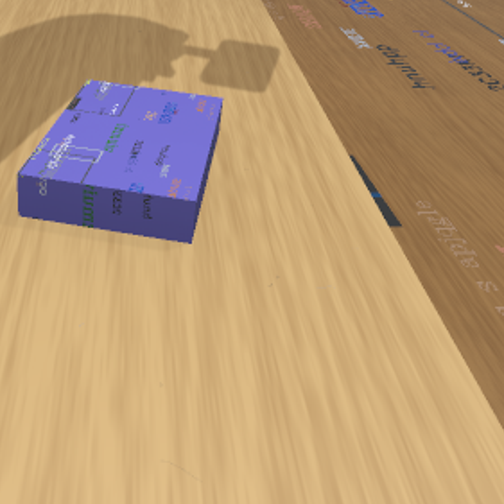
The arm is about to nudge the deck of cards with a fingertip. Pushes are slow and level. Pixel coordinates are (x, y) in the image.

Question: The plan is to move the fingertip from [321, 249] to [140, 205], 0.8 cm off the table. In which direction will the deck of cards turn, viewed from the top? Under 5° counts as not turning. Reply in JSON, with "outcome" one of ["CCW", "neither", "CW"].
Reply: {"outcome": "CW"}

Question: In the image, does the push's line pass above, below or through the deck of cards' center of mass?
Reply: Below it

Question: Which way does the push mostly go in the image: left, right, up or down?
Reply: left
